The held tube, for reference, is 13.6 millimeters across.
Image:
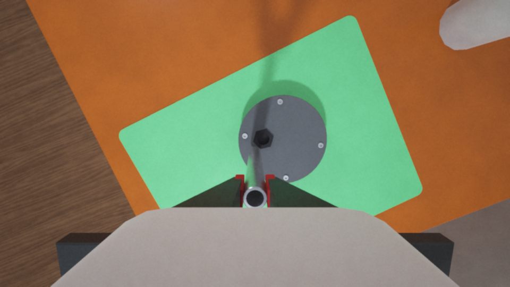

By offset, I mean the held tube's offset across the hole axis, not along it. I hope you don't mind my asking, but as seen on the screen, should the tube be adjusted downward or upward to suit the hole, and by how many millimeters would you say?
Upward, 14.1 mm
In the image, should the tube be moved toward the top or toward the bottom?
Top
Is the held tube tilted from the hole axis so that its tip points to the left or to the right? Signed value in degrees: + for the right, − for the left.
1
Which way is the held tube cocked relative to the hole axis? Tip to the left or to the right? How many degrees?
1° right
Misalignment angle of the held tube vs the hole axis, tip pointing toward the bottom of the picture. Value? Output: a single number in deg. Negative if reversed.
-2
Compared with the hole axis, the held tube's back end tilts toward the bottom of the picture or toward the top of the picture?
Down
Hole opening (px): (263, 139)
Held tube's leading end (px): (255, 152)
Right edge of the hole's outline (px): (269, 139)
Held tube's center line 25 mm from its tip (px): (255, 157)
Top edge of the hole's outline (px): (263, 133)
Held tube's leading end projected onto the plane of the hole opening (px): (254, 150)
